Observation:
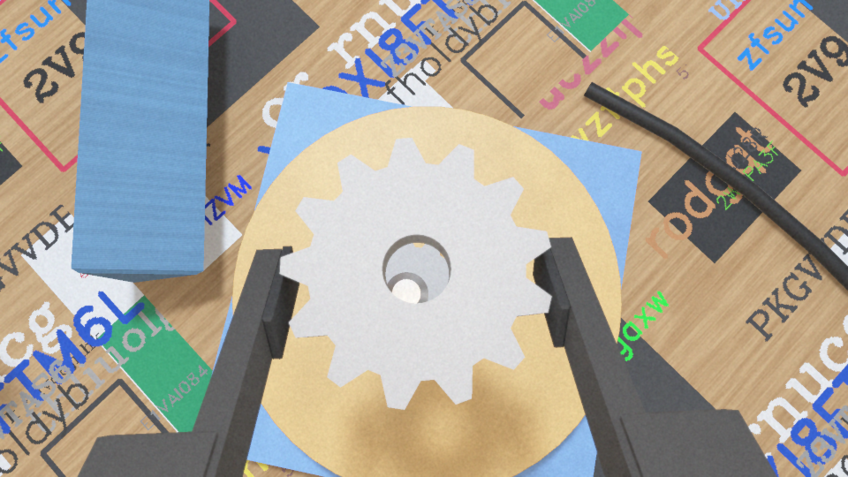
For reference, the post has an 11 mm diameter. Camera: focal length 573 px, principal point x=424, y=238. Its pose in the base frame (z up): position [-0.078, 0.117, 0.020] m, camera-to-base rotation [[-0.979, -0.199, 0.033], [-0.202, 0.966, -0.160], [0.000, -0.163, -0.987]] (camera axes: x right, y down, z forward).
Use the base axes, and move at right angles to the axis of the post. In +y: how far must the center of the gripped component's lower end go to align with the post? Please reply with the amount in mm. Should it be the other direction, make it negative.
+1.3
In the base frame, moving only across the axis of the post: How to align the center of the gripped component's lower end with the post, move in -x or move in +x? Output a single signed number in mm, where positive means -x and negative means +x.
-3.0
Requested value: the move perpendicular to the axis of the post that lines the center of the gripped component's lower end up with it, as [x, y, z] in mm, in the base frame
[3.0, 1.3, 0.0]
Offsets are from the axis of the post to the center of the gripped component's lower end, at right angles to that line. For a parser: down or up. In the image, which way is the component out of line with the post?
up
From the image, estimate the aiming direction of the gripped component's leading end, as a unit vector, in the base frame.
[0.00, 0.00, -1.00]
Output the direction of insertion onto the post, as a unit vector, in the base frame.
[0.00, 0.00, -1.00]
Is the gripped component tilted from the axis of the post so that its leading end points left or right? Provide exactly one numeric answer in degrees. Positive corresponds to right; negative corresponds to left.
0.0
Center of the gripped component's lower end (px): x=417, y=274
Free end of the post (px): x=406, y=293
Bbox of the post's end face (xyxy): [392, 279, 420, 307]
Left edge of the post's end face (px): x=392, y=293
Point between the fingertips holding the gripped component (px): x=415, y=259
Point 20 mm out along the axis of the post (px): x=403, y=287
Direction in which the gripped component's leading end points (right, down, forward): [0.00, 0.16, 0.99]
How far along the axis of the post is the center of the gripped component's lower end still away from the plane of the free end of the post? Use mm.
Can't tell exactly when looking along the axis: about 28 to 44 mm. A look from the side would help.
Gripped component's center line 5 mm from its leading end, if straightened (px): x=416, y=271
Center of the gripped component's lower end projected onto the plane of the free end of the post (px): x=419, y=290
